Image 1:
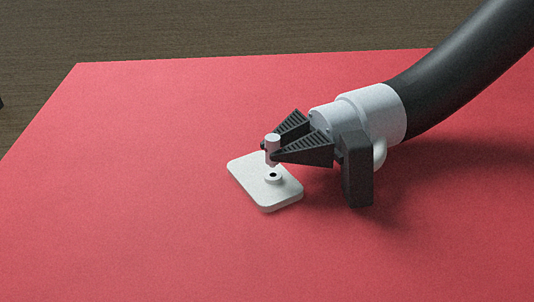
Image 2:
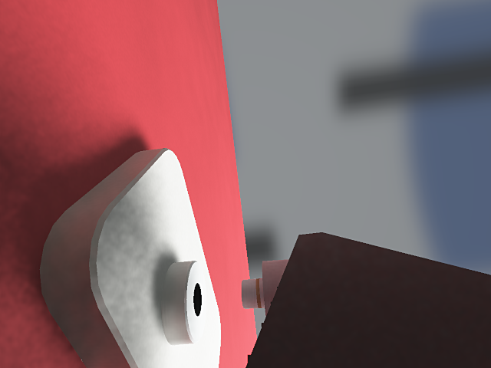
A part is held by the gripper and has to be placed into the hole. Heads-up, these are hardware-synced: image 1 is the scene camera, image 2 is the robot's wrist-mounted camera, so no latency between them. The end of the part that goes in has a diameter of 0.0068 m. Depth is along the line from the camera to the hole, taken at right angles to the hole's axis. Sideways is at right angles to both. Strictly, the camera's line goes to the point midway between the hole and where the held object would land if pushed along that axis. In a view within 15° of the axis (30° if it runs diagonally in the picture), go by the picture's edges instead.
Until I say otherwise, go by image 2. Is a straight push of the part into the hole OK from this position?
Yes. It's lined up and straight, so slide it straight in.
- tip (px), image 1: [272, 165]
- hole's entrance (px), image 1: [273, 174]
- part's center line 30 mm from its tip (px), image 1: [272, 141]
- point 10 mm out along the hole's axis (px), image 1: [272, 167]
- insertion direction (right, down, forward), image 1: [0.03, 0.80, 0.59]
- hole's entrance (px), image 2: [197, 299]
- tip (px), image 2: [243, 294]
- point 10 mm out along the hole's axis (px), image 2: [236, 295]
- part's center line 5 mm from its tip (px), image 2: [262, 292]
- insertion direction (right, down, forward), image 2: [-0.99, 0.12, 0.07]
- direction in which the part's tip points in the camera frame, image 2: [-0.99, 0.10, 0.10]
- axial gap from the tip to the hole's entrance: 11.6 mm
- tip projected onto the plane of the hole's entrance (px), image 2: [198, 298]
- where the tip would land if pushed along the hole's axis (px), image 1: [272, 174]
